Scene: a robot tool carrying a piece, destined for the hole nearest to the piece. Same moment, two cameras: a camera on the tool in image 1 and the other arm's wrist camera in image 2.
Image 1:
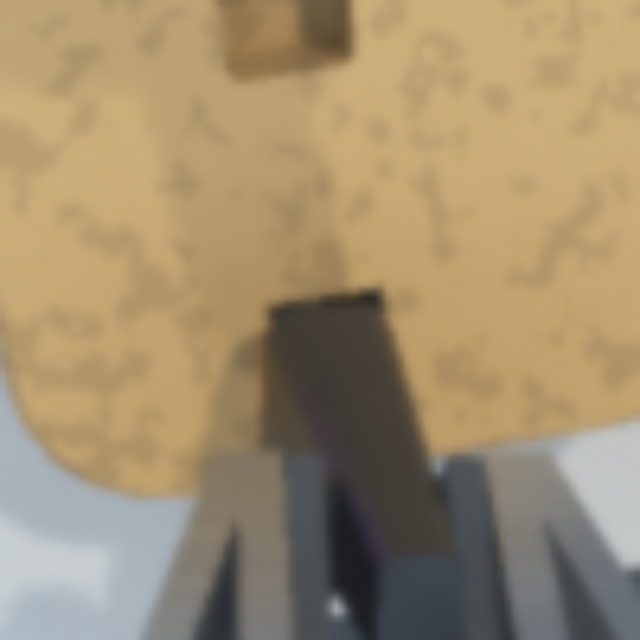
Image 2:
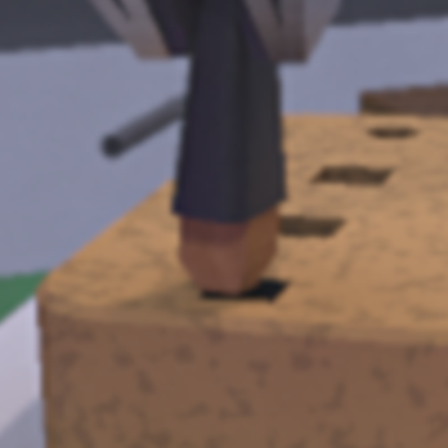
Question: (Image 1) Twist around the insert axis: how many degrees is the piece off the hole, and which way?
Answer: 9.1°, clockwise
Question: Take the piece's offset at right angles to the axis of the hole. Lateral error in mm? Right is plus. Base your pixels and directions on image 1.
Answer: -2 mm
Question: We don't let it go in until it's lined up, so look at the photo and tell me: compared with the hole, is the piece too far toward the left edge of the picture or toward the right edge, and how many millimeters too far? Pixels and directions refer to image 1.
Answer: Toward the left edge, 2 mm
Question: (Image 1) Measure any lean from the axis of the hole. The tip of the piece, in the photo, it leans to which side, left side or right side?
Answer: left
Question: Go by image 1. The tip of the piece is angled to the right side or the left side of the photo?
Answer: It is angled to the left side.
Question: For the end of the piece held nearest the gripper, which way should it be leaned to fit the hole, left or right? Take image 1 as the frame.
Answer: left
